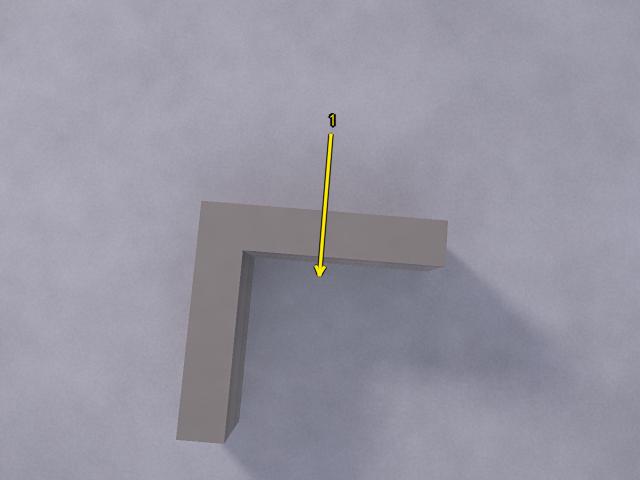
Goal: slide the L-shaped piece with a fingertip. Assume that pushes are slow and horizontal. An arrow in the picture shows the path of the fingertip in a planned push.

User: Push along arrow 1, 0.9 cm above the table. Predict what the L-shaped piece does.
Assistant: It slides, and turns clockwise by about 15° (seen from above).
